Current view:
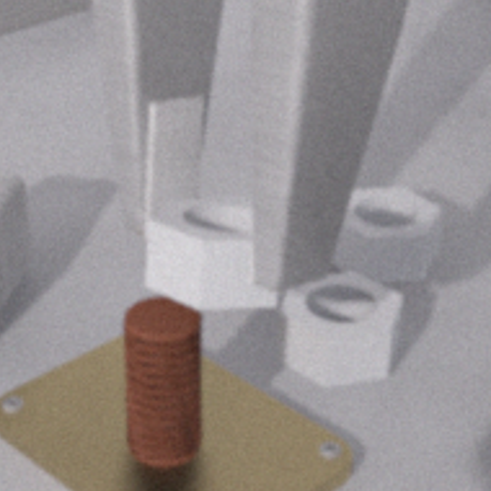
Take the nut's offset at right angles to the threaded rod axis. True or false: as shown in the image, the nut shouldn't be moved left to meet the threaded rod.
False

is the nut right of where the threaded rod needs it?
yes

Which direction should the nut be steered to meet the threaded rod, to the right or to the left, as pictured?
It should be steered to the left.

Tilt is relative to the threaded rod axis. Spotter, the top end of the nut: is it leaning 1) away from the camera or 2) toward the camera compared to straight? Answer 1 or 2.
1

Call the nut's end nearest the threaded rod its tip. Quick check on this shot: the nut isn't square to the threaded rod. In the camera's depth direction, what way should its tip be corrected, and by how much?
Away from the camera, 11°

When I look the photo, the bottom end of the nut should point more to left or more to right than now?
right

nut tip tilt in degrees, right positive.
-3

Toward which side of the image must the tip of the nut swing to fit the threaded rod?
Right
